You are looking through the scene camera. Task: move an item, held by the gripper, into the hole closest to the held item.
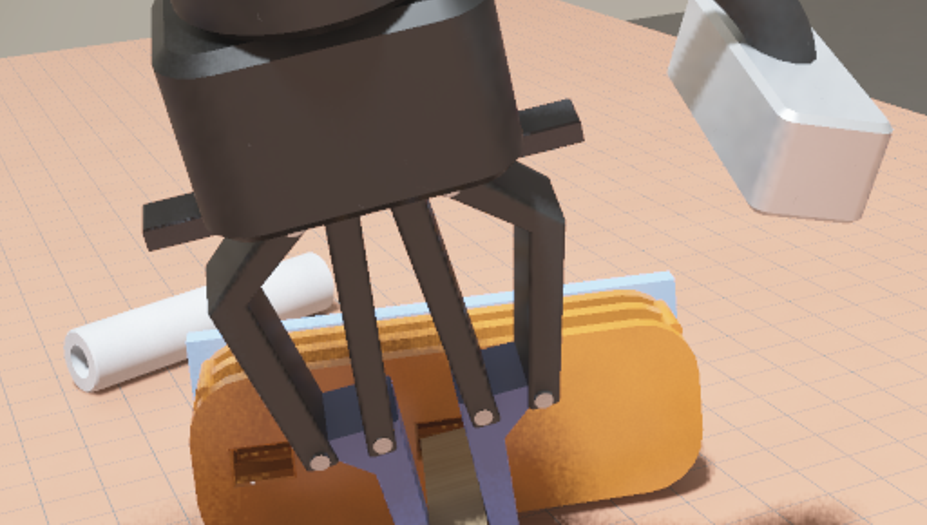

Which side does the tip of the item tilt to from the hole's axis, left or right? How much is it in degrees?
right, 1°
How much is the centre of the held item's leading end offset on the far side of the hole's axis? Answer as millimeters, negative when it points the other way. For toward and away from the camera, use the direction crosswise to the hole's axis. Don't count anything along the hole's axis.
1.5
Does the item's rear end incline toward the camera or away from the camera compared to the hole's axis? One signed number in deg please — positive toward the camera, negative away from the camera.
1
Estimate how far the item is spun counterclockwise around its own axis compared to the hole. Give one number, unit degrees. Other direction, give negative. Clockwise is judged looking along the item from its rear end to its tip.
8
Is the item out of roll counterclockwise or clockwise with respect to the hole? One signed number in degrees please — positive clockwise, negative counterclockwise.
-8
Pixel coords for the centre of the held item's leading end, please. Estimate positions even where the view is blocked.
[447, 444]
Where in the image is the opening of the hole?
[446, 437]
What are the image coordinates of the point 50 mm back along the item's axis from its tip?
[459, 519]
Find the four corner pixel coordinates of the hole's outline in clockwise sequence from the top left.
[416, 425], [473, 417], [476, 450], [420, 458]
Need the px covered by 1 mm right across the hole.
3.5
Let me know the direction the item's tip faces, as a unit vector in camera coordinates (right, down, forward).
[-0.19, -0.19, 0.96]
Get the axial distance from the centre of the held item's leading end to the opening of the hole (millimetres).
1.6 mm
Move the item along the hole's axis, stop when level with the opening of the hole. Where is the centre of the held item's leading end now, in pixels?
[447, 442]
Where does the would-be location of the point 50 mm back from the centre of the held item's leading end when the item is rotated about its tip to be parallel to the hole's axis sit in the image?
[463, 521]
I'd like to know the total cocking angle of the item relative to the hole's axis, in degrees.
2°
